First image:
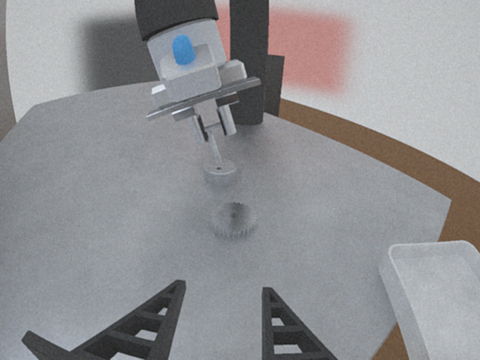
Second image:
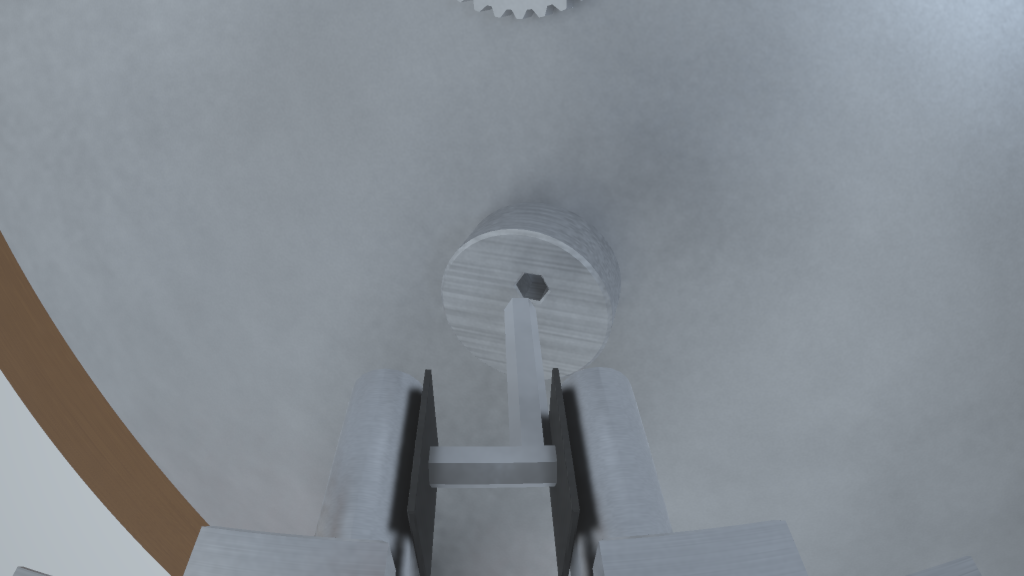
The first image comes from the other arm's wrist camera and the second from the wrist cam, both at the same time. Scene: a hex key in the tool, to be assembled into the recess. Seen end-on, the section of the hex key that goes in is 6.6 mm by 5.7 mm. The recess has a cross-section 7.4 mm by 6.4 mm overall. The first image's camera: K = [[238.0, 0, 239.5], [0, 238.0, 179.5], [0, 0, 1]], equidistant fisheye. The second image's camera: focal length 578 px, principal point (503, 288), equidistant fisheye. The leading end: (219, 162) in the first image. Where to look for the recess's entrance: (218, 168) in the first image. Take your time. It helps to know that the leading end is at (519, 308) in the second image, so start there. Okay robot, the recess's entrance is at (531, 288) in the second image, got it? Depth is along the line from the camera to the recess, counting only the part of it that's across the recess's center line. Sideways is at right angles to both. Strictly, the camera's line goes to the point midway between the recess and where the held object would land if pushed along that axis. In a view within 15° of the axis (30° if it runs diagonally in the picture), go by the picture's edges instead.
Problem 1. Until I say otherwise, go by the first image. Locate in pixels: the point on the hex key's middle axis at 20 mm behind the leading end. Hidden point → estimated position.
(214, 147)

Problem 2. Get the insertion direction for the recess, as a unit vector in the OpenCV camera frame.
[-0.06, 0.86, 0.51]

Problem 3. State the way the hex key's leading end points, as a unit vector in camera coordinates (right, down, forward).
[0.26, 0.80, 0.54]

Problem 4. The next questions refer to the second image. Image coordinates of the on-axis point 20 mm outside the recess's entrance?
(504, 340)

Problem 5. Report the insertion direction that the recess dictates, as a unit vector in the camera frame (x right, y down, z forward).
[0.30, -0.50, 0.81]

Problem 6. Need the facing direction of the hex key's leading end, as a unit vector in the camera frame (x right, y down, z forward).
[-0.02, -0.52, 0.86]

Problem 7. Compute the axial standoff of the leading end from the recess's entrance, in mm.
7

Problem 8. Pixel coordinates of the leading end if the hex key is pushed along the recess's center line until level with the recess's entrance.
(528, 291)

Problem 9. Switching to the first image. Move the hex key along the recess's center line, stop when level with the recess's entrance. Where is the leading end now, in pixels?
(219, 167)

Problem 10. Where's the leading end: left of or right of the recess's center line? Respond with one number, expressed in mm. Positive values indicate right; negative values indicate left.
1

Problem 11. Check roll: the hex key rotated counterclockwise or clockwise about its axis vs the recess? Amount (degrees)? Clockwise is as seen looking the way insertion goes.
0.0 degrees

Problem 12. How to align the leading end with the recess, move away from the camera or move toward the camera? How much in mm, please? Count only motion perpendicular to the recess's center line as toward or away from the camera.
1 mm toward

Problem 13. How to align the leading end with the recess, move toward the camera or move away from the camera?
Toward

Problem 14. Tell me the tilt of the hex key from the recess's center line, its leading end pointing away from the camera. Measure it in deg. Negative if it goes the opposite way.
2.5

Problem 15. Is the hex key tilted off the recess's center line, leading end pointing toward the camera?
No

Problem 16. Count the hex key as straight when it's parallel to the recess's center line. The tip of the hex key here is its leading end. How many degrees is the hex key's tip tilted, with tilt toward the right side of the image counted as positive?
18.4°

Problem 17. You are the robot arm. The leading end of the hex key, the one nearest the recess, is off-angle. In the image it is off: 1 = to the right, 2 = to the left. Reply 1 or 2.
1

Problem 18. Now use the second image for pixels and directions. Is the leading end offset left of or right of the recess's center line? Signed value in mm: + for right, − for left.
0
